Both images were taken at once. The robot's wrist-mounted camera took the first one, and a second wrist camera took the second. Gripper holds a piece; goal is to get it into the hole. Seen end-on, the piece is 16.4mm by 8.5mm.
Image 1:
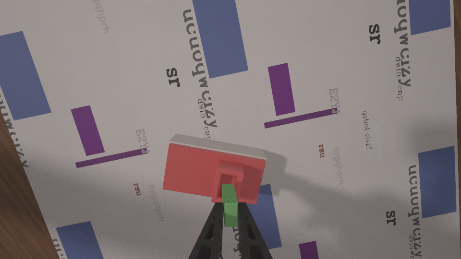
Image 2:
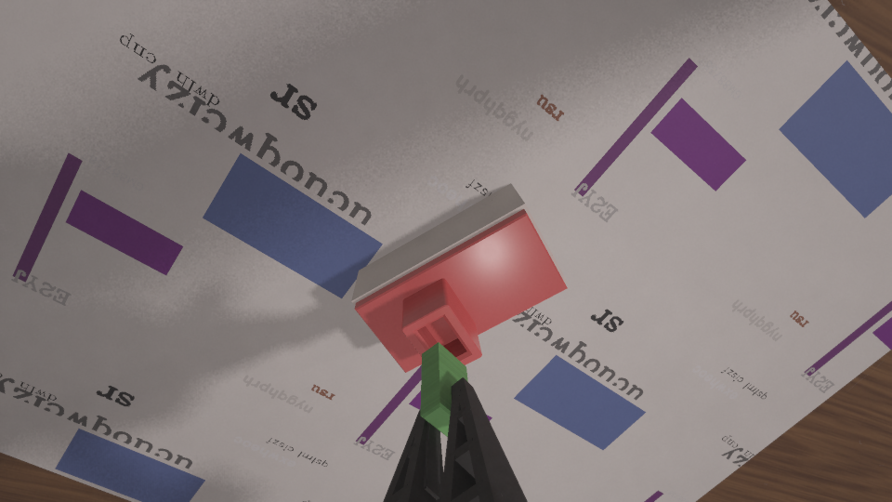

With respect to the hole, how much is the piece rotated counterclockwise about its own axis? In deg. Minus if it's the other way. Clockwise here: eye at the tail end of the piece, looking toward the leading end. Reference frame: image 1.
10.8
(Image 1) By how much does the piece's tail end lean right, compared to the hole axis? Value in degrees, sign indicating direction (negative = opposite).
3.5
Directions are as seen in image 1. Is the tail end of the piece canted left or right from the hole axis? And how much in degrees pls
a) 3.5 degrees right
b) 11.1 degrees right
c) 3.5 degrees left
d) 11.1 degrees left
a
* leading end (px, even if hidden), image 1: [227, 193]
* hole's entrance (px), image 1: [227, 187]
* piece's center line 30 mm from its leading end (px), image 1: [231, 214]
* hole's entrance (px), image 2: [442, 343]
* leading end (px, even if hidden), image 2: [444, 359]
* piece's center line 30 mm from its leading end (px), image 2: [446, 419]
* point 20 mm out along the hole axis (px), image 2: [445, 375]
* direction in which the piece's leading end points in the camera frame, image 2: [-0.03, -0.46, 0.89]
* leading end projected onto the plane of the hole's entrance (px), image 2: [442, 343]
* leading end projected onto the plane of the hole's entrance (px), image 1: [227, 187]
